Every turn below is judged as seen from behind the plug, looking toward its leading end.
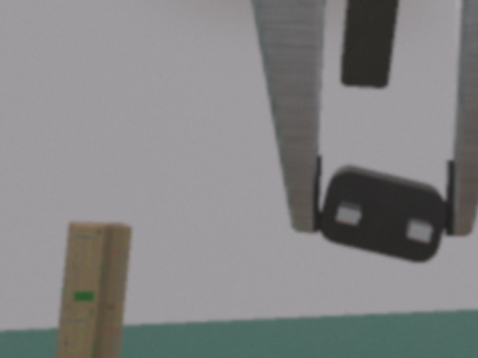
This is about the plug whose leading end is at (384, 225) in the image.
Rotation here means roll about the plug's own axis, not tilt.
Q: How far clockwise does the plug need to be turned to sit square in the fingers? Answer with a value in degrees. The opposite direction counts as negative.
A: +12
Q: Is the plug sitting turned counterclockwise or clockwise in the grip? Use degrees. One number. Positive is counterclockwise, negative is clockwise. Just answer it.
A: +12
